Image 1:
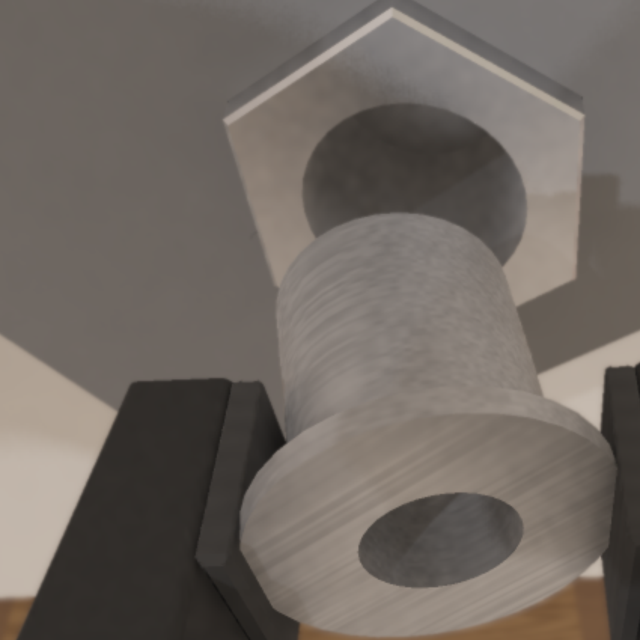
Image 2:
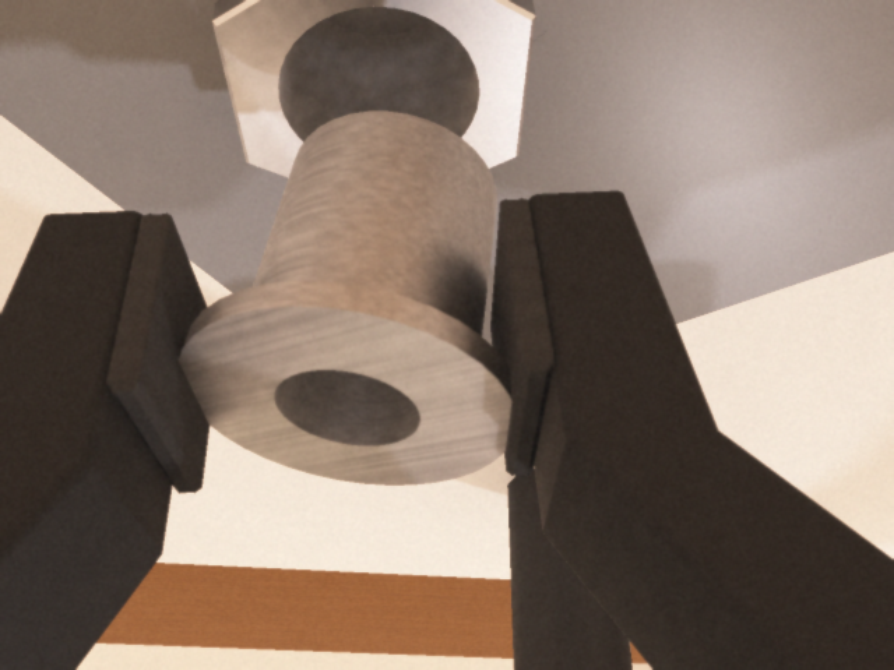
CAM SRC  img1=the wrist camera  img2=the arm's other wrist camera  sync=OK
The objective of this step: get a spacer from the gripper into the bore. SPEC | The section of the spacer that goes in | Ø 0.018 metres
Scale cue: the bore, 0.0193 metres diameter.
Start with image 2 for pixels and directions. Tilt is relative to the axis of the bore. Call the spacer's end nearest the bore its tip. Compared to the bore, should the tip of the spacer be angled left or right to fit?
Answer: Left.

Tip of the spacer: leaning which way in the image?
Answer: Right

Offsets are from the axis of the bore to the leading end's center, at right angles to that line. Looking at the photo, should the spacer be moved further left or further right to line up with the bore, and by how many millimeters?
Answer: Further left, 1.1 mm

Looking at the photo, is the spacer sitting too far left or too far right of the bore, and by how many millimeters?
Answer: Too far right, 1.1 mm
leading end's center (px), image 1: [396, 312]
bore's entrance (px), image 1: [416, 210]
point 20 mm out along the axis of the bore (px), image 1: [408, 377]
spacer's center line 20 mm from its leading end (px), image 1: [437, 519]
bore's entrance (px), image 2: [380, 97]
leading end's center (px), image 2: [394, 194]
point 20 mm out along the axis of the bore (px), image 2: [382, 254]
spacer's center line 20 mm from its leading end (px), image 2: [352, 388]
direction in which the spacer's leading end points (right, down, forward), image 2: [0.12, -0.81, 0.58]
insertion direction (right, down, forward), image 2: [-0.06, -0.82, 0.58]
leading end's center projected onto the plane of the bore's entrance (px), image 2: [391, 97]
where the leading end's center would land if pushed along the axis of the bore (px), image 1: [403, 210]

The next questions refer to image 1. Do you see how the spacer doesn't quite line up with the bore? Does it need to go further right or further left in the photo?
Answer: It needs to go further right.

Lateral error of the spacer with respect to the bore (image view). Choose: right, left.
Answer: Left
